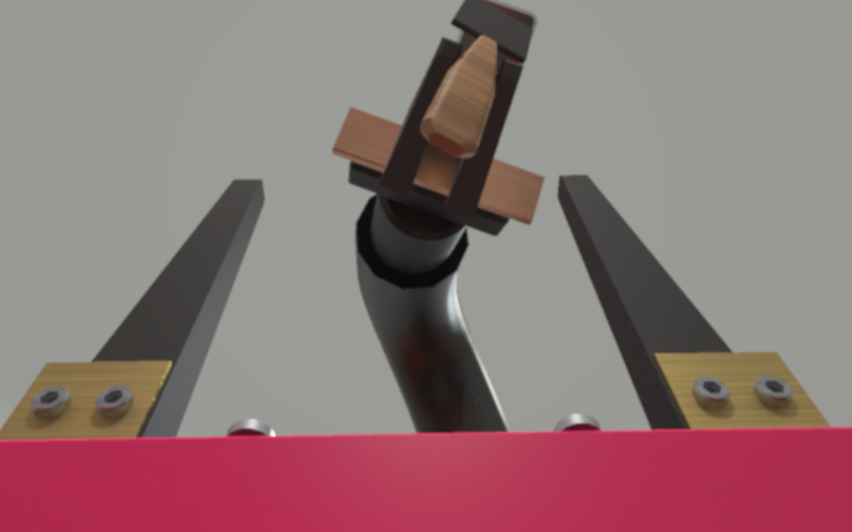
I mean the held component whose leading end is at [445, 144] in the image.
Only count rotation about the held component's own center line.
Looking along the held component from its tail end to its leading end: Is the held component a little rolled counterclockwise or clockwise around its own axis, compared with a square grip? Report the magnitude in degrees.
counterclockwise, 9°
